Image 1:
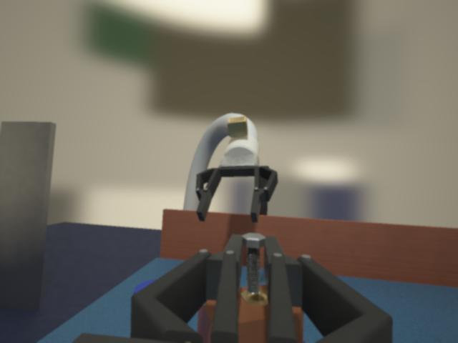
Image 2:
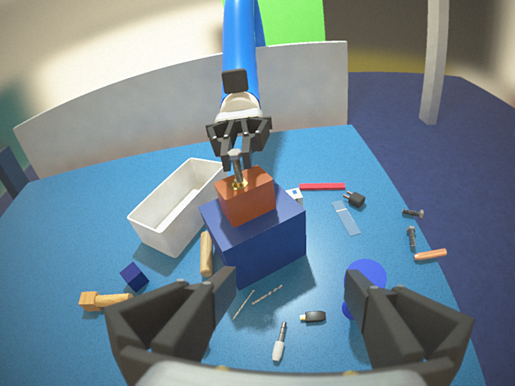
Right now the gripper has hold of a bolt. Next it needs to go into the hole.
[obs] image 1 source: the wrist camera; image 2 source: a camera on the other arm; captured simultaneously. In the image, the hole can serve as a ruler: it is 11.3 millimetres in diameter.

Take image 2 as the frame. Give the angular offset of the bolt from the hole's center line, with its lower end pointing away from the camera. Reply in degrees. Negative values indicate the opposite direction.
-3
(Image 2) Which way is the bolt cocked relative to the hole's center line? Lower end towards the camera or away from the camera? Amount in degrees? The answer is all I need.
Towards, 3°
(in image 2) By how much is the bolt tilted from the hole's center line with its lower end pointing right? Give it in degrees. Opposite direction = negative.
-2
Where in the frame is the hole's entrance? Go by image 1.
(257, 296)
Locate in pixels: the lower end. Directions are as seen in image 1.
(252, 291)
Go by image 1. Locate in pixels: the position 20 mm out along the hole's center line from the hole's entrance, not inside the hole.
(258, 268)
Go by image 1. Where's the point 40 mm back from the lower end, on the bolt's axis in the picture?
(253, 237)
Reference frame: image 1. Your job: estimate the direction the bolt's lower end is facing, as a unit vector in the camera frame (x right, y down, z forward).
[-0.01, 1.00, -0.01]
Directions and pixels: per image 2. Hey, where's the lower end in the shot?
(239, 181)
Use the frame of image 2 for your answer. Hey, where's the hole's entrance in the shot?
(237, 184)
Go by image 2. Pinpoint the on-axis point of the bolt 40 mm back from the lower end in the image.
(234, 152)
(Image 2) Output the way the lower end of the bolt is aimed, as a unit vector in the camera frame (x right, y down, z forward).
[0.10, 0.79, 0.61]
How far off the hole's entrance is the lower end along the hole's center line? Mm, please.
3.6 mm
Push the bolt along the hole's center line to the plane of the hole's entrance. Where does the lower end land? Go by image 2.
(240, 183)
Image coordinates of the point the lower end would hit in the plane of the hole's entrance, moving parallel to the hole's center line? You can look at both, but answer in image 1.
(252, 295)
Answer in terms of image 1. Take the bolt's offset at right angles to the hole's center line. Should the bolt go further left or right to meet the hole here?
right
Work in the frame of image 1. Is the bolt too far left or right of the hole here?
left
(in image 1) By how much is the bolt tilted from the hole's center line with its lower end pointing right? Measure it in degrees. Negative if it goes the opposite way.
2
